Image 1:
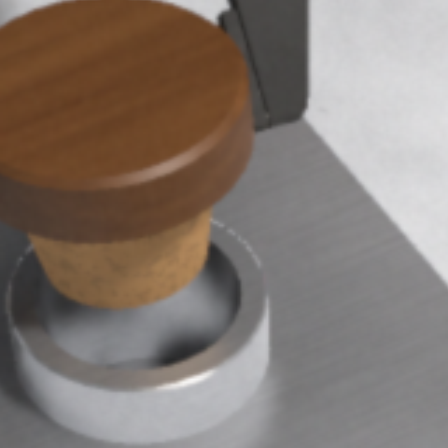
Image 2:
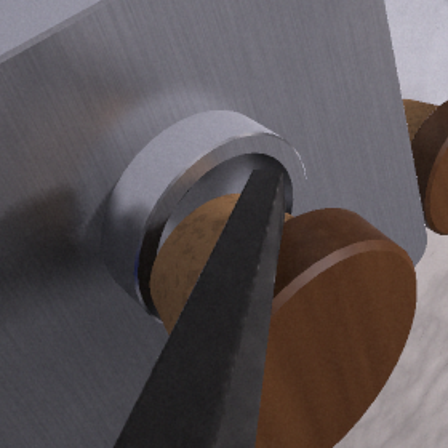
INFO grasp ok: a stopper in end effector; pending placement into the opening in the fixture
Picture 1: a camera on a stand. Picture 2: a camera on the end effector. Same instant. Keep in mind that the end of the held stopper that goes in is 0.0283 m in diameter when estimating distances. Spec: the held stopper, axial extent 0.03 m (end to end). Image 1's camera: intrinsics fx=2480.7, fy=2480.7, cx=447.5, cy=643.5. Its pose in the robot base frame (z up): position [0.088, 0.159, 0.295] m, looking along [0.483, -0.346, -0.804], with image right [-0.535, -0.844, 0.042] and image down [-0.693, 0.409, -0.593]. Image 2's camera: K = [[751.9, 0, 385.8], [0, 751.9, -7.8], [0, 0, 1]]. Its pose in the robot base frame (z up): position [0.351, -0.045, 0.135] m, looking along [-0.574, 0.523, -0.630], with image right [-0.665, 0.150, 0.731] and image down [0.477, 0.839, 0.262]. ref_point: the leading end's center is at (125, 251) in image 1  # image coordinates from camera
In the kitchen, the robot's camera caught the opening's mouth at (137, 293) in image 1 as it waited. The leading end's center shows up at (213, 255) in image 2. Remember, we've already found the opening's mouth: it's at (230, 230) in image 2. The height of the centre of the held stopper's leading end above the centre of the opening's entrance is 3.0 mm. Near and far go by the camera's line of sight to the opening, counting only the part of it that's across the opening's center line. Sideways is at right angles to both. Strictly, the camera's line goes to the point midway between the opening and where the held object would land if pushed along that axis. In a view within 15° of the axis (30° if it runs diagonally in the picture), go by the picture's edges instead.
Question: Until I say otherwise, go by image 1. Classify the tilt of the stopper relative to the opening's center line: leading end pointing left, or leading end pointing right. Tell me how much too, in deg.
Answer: Right, 3 deg

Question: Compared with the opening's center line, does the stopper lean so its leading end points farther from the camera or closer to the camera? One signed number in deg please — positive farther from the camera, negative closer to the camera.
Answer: -3

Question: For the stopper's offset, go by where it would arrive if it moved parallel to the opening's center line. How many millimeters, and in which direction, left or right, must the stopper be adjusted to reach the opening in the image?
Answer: 1.2 mm, right

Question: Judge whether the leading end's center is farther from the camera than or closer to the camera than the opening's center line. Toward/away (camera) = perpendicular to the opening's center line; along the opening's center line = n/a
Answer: Farther

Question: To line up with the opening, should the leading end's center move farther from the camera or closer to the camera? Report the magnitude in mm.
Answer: Closer, 5.5 mm
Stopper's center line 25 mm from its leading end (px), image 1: (101, 110)
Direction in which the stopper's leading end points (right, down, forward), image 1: [0.02, 0.62, 0.78]
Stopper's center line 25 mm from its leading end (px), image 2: (305, 348)
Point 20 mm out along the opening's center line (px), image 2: (305, 288)
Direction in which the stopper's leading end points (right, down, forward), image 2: [-0.69, -0.32, 0.65]
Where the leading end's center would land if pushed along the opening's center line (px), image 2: (203, 247)
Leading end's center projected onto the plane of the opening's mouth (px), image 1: (126, 266)

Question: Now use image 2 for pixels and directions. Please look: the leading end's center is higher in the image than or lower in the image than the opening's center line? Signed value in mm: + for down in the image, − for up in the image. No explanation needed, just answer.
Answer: 4.8

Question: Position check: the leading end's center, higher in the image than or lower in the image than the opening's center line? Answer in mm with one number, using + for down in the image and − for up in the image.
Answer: 4.8

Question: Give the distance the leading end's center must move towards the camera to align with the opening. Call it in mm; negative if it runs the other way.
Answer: -2.9

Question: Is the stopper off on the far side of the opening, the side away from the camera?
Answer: No
